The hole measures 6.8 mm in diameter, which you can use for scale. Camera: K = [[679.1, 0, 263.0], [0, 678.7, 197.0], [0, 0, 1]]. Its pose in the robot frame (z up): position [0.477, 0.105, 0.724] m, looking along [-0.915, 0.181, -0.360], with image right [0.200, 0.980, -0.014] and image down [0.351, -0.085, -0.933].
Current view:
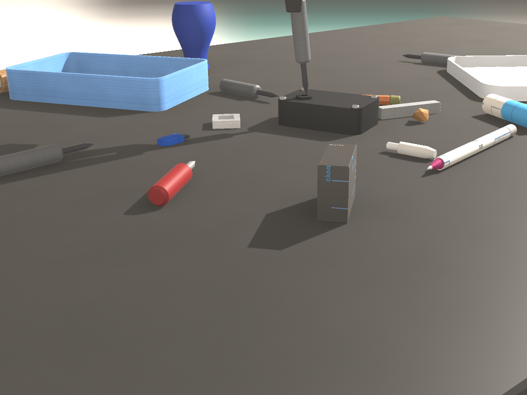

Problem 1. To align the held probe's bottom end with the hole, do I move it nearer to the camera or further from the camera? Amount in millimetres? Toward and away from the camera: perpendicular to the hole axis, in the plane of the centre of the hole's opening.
Hard to tell from this view: probably between 12.0 mm nearer and 5.0 mm further. A closer look or another angle would help.

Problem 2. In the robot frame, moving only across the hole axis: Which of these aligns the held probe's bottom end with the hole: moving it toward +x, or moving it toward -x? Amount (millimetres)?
Hard to tell from this view: somewhere between 5.0 mm -x and 6.0 mm +x. I'd look again from closer, or from another side.

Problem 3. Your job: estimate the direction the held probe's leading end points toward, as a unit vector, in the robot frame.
[0.02, 0.10, -0.99]

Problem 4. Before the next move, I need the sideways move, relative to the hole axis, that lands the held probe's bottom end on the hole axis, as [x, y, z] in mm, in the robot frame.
[2.5, -2.7, 0.0]

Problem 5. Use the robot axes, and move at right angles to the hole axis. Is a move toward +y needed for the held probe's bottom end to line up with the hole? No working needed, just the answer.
no

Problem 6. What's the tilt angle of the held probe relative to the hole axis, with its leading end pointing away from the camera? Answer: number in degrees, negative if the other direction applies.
1

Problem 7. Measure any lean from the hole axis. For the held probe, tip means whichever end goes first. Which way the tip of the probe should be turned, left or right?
It should be turned to the left.
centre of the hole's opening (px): (304, 95)
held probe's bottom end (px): (306, 94)
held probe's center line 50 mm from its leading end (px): (300, 36)

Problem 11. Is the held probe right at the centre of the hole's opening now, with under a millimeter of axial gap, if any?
yes
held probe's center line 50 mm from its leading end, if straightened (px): (306, 36)
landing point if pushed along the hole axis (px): (306, 94)
